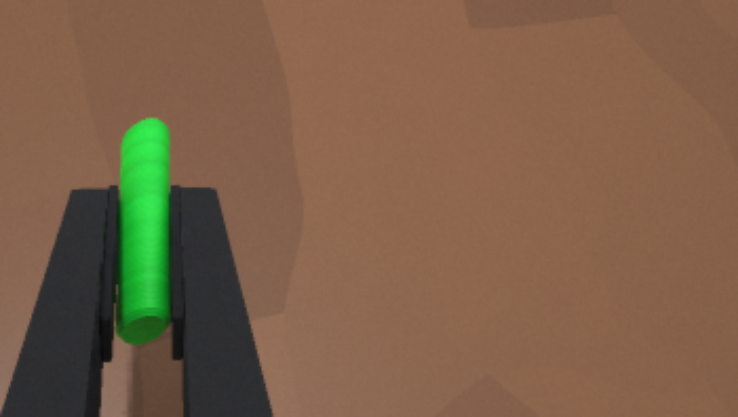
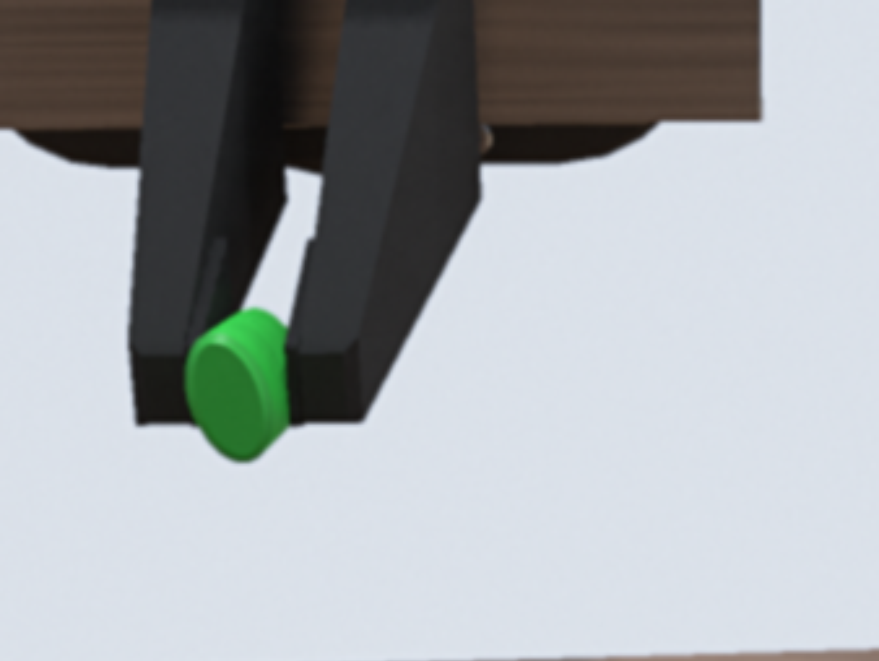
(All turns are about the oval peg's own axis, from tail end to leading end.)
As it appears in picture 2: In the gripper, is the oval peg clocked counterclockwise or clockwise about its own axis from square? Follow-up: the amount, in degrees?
16 degrees counterclockwise
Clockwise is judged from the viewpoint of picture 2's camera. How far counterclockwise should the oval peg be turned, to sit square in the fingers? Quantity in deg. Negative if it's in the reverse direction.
-16
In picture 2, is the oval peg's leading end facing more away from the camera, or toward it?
Toward
